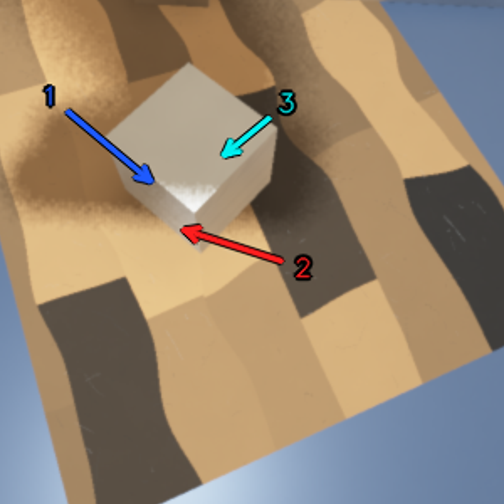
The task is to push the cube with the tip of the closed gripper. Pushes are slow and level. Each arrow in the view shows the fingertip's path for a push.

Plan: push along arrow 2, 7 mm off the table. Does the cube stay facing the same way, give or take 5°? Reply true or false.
false
